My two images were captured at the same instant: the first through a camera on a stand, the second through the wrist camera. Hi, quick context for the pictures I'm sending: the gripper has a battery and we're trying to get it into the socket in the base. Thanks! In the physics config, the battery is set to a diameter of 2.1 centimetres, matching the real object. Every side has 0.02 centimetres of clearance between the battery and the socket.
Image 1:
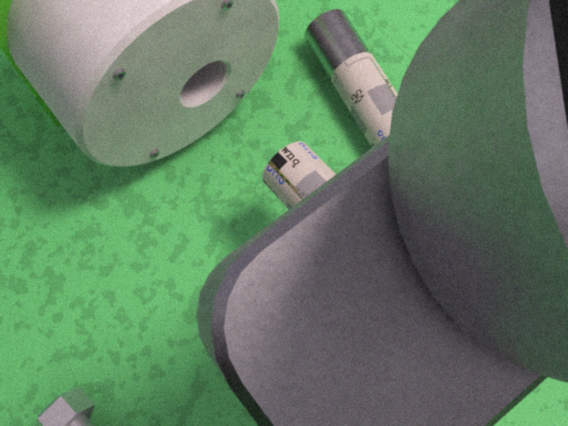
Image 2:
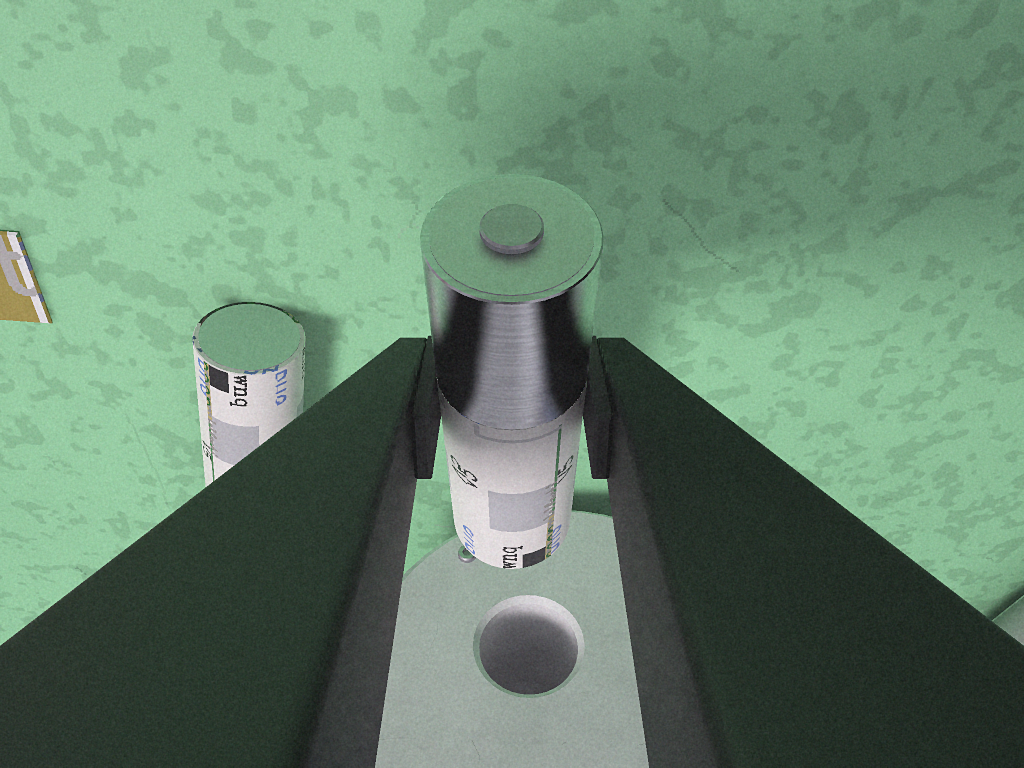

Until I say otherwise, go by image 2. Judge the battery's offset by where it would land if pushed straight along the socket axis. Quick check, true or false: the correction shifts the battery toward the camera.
True

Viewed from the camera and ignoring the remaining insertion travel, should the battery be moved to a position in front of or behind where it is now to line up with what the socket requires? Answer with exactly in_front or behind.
in_front

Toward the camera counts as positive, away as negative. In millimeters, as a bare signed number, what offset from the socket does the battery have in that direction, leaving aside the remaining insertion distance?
-1.5

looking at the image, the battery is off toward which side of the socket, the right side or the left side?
the left side

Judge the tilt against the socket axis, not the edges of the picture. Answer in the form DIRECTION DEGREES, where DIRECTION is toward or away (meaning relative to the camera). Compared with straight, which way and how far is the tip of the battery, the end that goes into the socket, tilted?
away 9

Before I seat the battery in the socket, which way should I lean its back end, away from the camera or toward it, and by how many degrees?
Away from the camera, by 9 degrees.

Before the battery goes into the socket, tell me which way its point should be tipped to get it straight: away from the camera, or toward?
Toward
